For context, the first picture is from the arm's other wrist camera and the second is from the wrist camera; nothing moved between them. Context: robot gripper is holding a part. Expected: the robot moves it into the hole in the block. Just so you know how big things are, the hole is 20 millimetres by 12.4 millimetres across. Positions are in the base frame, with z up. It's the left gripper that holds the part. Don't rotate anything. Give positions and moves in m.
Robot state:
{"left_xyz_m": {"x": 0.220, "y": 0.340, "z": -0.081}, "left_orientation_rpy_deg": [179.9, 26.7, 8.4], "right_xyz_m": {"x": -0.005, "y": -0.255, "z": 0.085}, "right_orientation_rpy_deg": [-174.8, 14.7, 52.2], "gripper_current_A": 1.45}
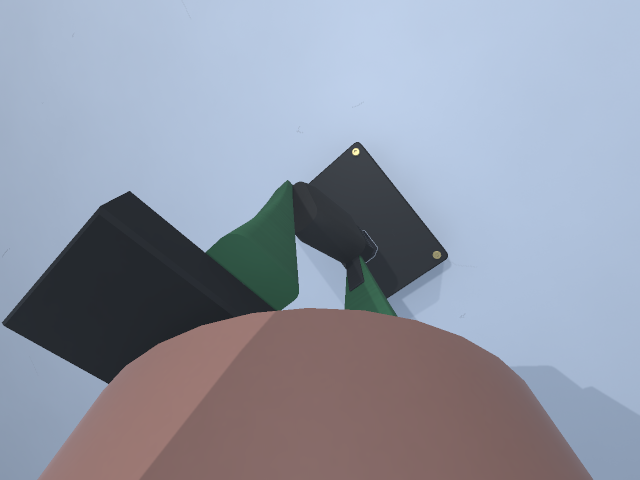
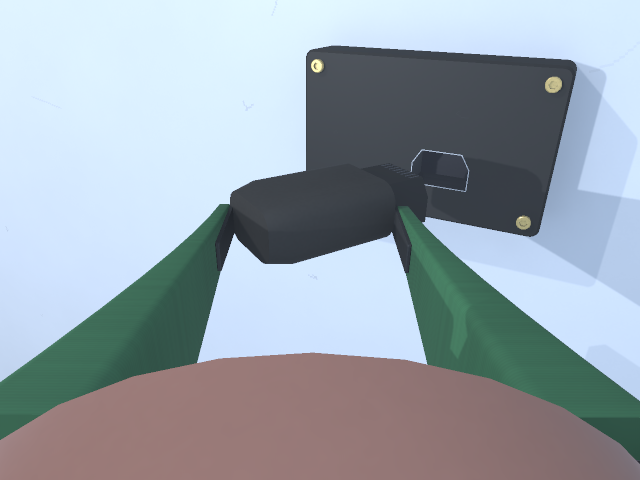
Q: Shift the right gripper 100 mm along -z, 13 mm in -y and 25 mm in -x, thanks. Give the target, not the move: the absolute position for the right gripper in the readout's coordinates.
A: {"x": -0.030, "y": -0.268, "z": -0.015}
